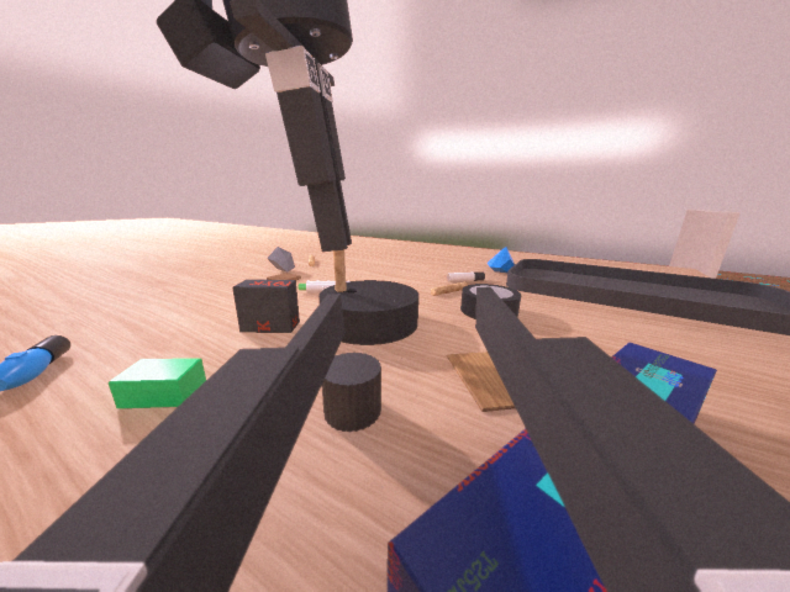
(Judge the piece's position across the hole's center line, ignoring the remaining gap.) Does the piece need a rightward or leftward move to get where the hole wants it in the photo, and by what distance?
Rightward, 7.9 mm

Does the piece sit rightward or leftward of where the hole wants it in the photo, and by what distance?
Leftward, 7.9 mm
